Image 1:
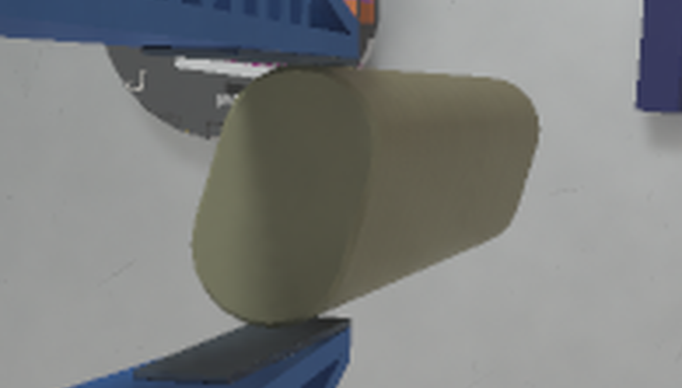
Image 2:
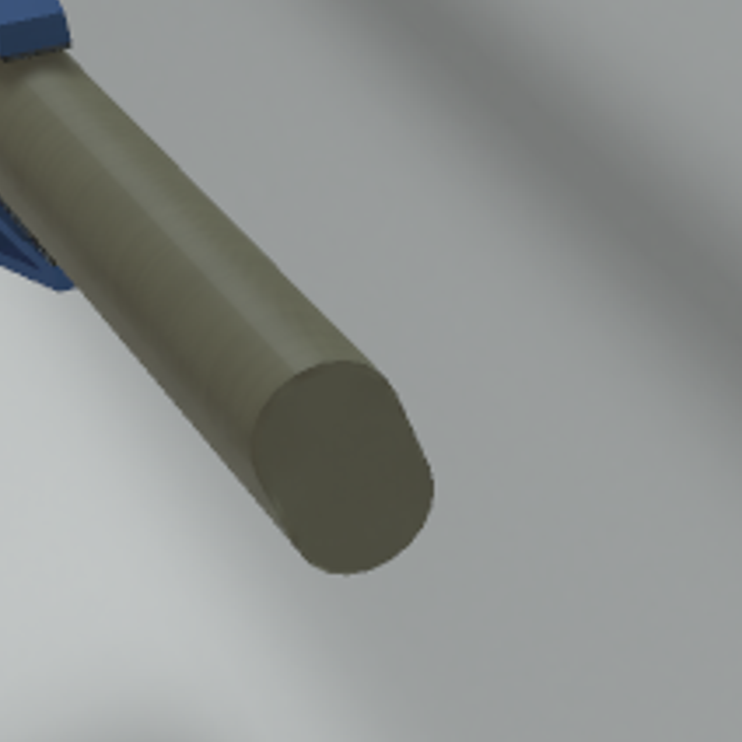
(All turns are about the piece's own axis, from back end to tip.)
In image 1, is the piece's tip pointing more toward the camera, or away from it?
away
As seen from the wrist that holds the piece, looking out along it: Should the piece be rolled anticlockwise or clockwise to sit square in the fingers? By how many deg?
16° anticlockwise
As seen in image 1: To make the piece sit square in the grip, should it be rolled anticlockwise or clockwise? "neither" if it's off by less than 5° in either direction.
anticlockwise
